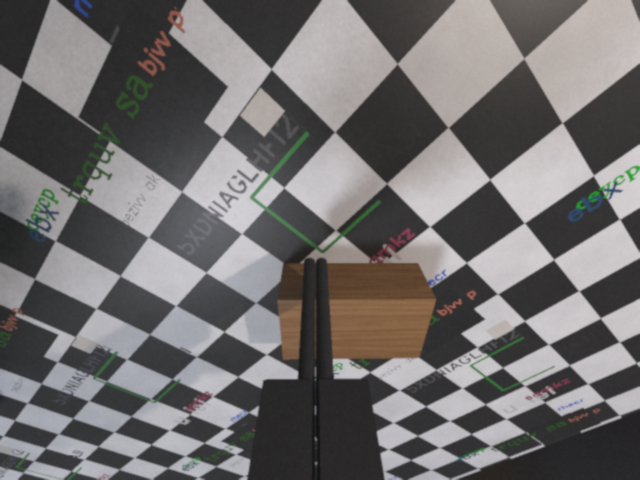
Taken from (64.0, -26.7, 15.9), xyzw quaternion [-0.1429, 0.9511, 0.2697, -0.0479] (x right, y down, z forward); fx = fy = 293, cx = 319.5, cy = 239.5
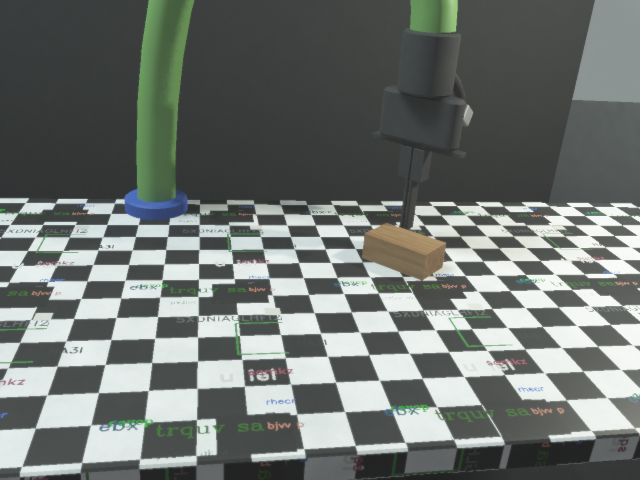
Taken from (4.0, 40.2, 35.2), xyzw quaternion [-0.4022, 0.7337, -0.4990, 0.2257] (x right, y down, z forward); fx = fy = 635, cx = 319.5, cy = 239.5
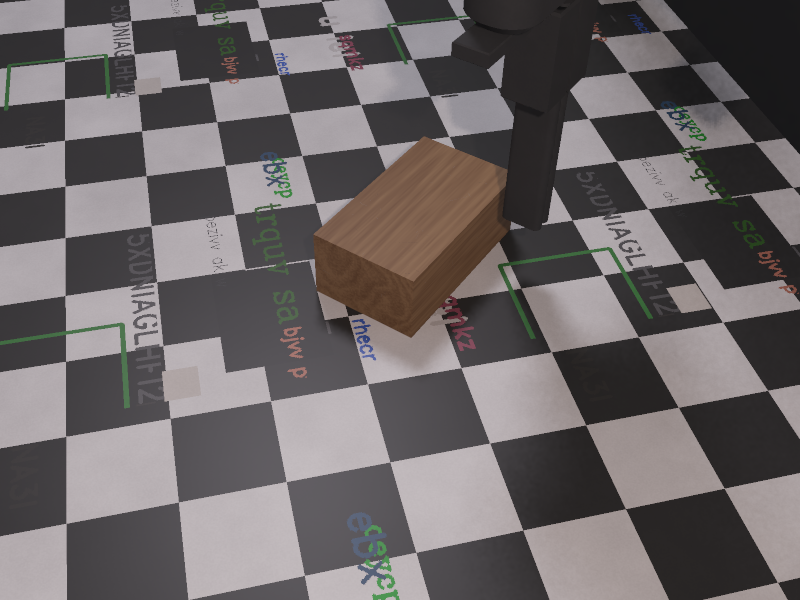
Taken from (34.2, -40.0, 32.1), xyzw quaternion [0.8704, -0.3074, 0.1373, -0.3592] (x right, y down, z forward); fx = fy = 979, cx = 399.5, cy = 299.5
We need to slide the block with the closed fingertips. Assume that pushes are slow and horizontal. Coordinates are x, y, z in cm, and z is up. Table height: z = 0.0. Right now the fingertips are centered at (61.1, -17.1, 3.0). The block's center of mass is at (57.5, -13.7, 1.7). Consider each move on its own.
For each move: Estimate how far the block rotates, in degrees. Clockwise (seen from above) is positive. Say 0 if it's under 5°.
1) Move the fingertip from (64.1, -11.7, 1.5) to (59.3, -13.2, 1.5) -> 0
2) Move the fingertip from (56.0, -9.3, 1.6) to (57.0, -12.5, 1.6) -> 0
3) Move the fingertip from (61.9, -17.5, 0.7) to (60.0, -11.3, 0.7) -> -45
